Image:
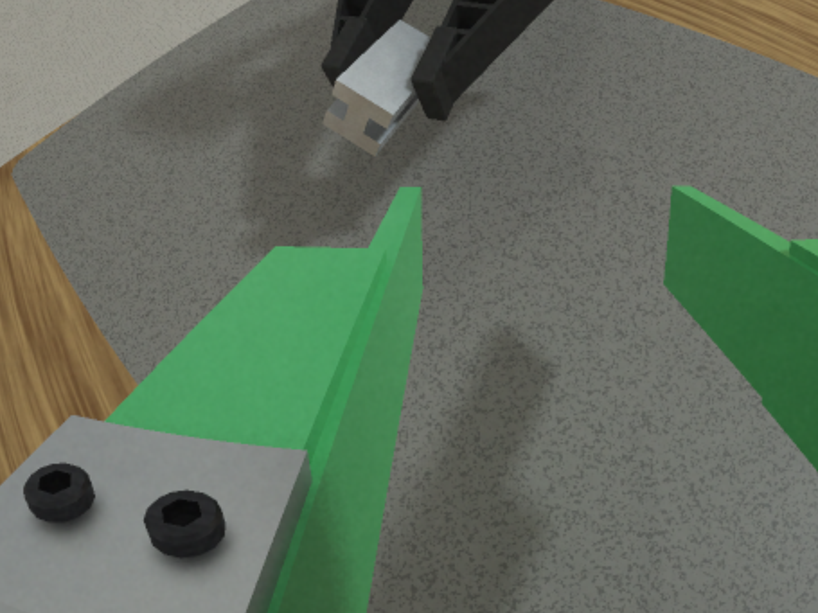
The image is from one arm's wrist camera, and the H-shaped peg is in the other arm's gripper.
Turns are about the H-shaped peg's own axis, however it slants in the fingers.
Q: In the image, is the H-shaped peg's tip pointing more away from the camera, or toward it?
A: Toward

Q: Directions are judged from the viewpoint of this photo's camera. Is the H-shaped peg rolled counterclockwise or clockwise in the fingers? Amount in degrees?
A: 27° clockwise

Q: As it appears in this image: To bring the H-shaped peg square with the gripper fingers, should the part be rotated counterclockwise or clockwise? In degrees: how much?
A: 27° counterclockwise

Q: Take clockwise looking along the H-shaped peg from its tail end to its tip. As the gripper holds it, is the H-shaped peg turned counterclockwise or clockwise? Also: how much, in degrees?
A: 27° counterclockwise
